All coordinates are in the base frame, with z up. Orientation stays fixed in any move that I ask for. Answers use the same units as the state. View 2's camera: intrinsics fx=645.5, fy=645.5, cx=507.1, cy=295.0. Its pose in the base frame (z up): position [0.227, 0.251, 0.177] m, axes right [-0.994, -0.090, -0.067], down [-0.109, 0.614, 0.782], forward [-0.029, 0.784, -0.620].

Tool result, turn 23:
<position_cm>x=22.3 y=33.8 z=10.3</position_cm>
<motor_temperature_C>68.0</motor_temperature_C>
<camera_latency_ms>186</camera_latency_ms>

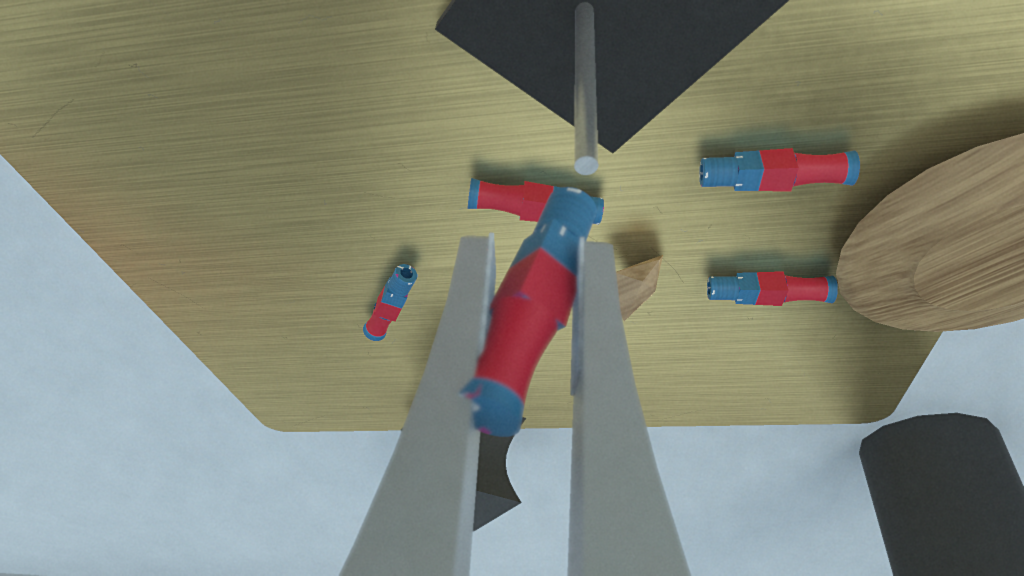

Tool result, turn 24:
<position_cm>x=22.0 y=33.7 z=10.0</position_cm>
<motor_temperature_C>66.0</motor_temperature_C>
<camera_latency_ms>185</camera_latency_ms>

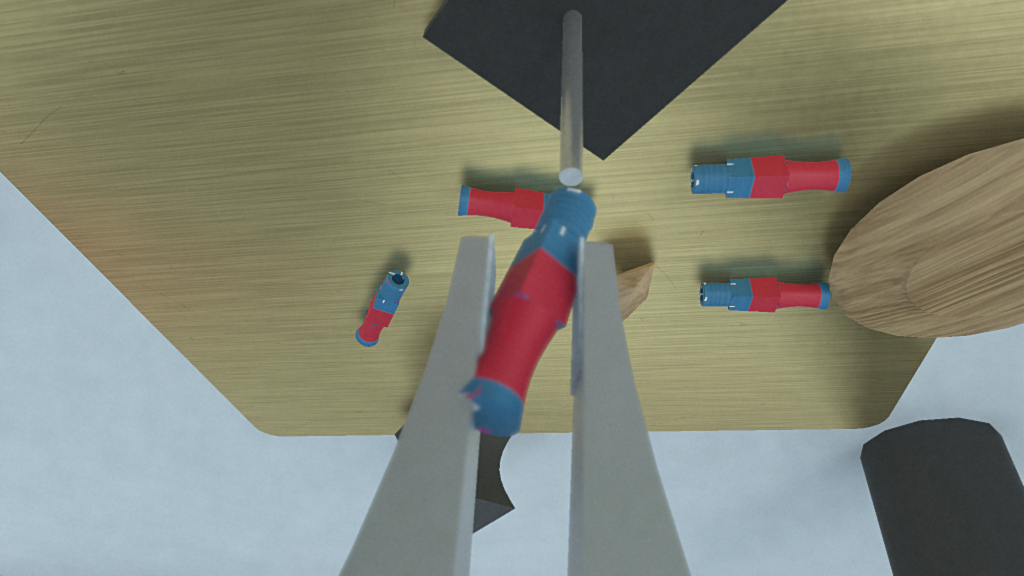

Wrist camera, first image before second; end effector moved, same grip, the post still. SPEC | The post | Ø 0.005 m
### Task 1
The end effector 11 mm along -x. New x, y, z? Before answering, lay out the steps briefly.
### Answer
Now at x=22.0 y=33.7 z=10.0
Move by x=-1.1 y=0.0 z=0.0
x: 22.0 - 1.1 = 20.9
y: 33.7 + 0.0 = 33.7
z: 10.0 + 0.0 = 10.0
Answer: x=20.9 y=33.7 z=10.0
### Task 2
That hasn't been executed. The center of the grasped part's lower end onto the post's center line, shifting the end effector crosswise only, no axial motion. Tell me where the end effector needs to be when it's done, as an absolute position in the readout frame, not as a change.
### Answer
x=22.0 y=34.1 z=10.0
